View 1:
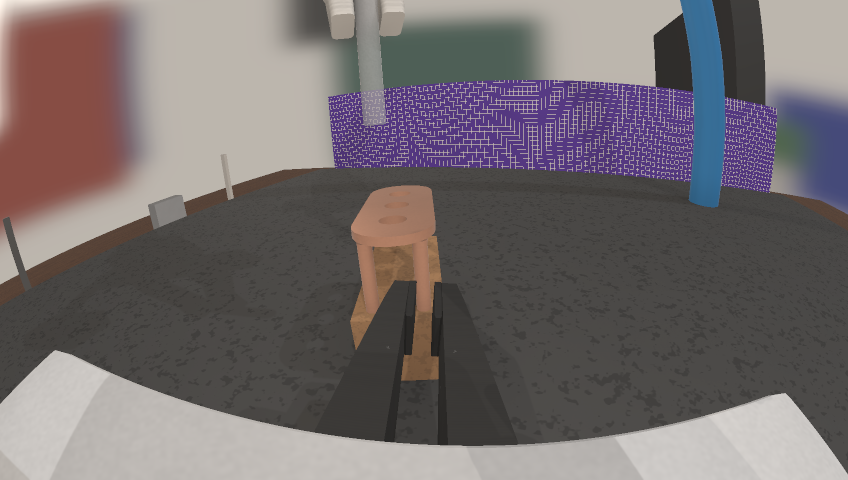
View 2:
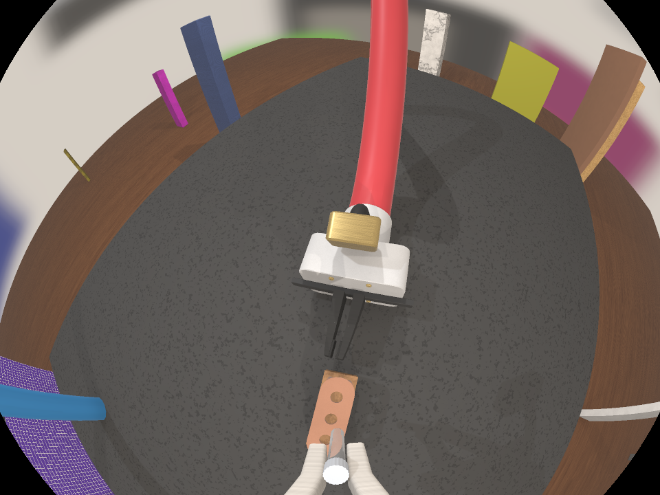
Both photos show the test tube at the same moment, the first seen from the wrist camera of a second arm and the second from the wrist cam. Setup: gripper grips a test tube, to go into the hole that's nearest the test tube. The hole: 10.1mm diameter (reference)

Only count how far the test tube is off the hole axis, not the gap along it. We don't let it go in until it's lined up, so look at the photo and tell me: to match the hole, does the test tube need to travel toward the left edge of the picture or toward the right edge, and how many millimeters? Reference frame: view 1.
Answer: Toward the right edge, 6 mm
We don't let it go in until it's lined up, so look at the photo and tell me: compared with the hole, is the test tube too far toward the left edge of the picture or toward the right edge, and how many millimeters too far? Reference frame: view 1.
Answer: Toward the left edge, 6 mm
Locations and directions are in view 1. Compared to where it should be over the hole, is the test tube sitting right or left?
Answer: left
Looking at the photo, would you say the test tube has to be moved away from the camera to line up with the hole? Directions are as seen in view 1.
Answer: No
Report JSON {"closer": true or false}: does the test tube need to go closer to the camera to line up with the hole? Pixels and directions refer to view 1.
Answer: {"closer": true}
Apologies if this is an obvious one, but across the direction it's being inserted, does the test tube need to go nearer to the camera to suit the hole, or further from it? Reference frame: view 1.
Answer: nearer
